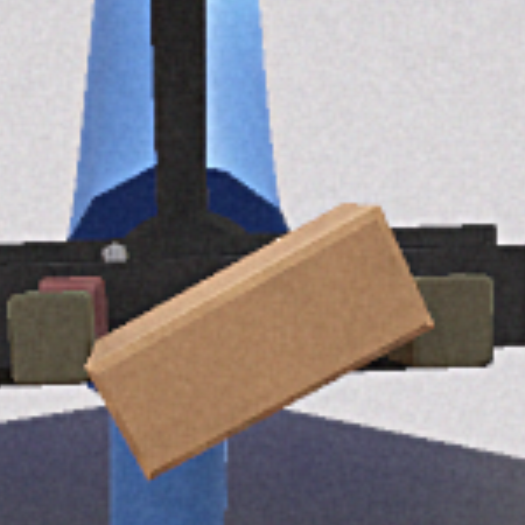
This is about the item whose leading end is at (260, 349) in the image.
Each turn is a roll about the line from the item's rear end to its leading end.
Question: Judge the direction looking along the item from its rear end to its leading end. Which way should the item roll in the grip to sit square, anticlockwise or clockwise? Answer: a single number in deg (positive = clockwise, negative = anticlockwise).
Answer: -26
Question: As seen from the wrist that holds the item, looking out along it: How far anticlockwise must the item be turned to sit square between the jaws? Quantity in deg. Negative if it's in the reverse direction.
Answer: +26
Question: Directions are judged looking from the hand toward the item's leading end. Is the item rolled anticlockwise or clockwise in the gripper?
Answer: clockwise
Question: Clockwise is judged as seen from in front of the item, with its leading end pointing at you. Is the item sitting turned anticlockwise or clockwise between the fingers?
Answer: anticlockwise
